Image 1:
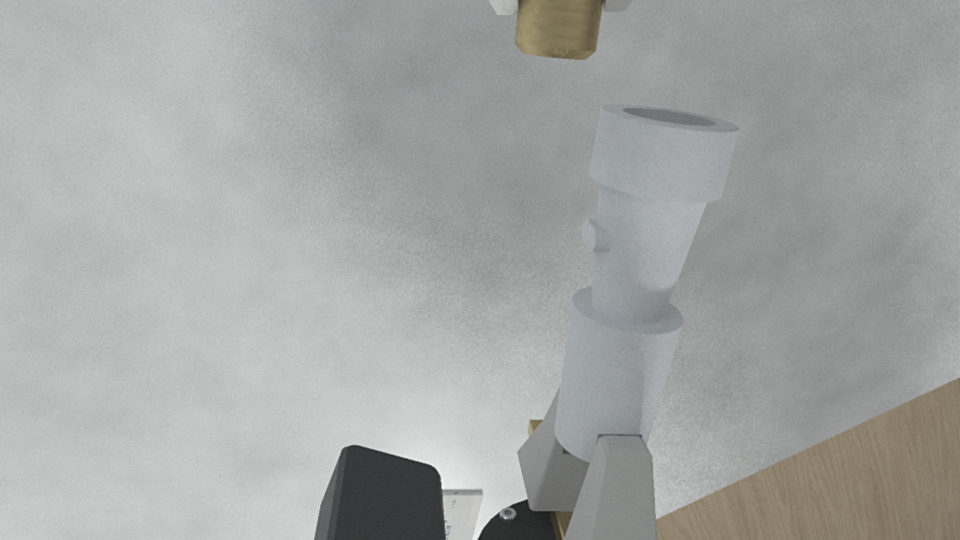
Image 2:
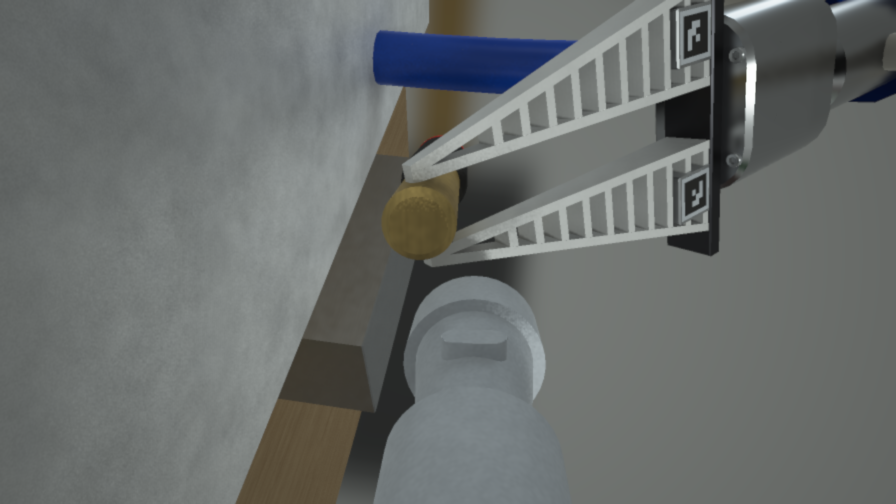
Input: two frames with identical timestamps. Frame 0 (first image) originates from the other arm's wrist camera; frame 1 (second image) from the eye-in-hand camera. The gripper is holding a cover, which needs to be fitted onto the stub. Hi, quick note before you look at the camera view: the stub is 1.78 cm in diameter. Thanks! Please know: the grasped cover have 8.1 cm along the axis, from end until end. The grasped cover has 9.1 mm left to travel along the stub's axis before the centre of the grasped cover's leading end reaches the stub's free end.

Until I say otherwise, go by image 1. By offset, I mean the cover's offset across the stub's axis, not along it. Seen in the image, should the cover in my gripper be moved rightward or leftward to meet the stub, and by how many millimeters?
Leftward, 25.9 mm

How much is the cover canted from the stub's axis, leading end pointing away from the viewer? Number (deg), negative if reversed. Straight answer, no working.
-1

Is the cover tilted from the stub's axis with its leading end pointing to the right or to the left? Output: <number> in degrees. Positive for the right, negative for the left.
+1

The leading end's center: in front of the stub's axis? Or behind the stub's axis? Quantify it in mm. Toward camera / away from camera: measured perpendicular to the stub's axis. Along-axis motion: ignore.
in front, 5.8 mm

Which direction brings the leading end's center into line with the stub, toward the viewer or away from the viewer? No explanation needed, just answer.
away
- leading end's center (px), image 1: [668, 116]
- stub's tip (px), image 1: [553, 56]
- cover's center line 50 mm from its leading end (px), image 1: [622, 329]
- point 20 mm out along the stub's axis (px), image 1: [542, 148]
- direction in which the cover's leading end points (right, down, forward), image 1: [0.11, -0.92, -0.37]
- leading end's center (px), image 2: [474, 334]
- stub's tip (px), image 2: [418, 226]
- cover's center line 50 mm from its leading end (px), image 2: [472, 494]
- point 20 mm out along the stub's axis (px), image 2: [409, 250]
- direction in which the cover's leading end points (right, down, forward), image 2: [0.05, -0.27, 0.96]
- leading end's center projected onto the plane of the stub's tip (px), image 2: [473, 318]
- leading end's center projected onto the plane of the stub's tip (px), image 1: [677, 71]

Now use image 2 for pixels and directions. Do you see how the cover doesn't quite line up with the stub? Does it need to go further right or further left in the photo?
It needs to go further left.

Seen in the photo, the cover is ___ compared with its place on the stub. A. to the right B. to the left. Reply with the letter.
A
